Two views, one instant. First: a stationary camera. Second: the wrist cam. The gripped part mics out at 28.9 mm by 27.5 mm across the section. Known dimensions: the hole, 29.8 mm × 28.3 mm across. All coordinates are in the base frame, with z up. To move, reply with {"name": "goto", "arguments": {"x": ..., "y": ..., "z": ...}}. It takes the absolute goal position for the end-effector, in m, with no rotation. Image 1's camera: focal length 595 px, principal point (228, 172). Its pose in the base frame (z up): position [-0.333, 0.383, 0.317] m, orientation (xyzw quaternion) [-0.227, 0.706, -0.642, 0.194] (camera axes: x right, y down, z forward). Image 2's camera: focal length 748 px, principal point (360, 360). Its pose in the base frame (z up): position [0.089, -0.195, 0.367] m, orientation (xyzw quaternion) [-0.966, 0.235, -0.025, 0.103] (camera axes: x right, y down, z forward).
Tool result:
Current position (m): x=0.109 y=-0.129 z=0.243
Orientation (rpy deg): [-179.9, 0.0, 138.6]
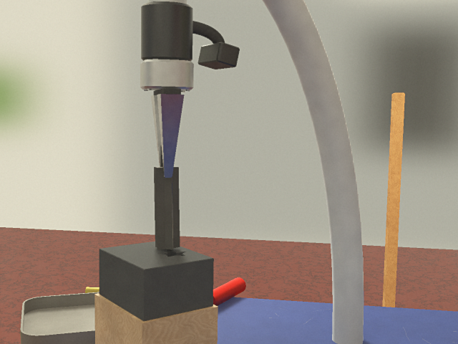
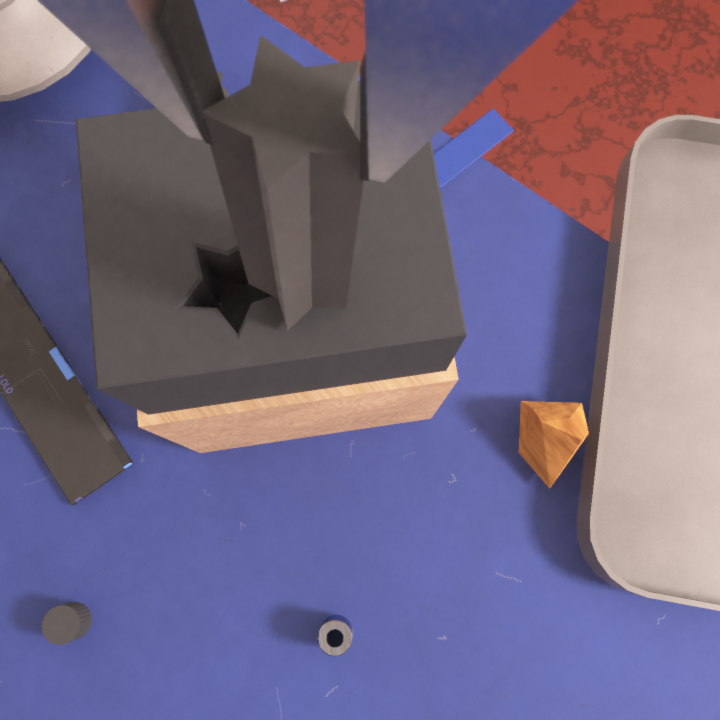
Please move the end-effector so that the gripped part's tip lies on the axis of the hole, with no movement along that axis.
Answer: {"name": "goto", "arguments": {"x": 0.091, "y": -0.119, "z": 0.243}}
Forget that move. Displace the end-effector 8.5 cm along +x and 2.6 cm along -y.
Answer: {"name": "goto", "arguments": {"x": 0.194, "y": -0.155, "z": 0.243}}
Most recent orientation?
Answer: [-179.9, 0.0, 138.6]
